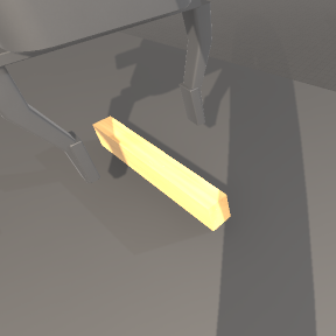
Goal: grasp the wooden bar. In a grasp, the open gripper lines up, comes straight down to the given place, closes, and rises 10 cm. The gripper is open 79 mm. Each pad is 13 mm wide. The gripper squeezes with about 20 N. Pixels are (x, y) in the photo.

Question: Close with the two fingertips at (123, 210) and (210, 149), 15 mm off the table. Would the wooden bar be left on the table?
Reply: No.
